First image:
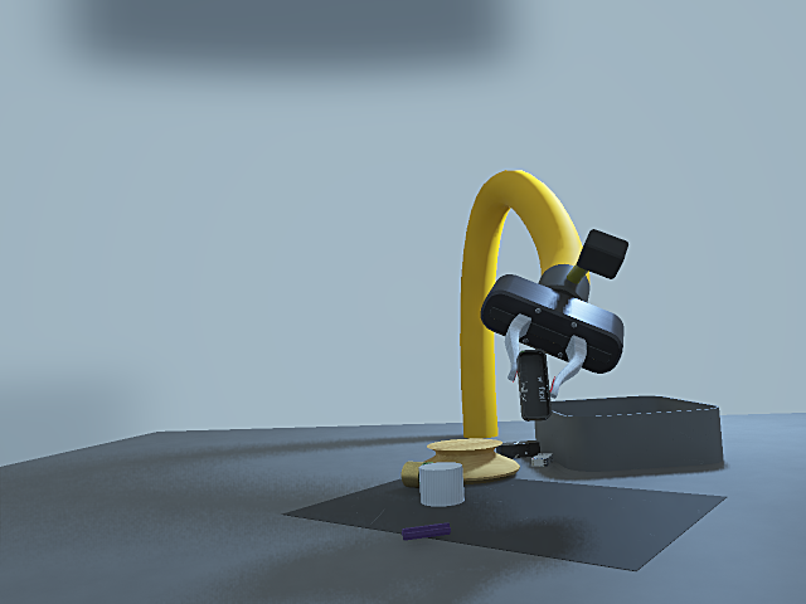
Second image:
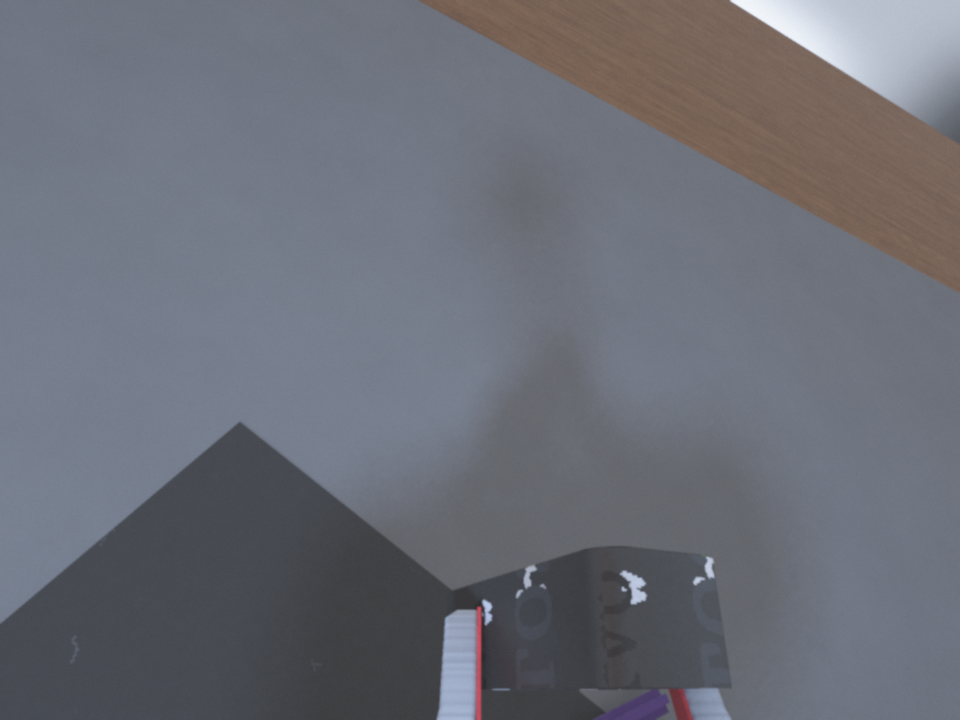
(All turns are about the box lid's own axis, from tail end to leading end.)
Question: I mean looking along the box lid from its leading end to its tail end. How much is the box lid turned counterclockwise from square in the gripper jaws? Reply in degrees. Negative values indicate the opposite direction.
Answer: 26.5
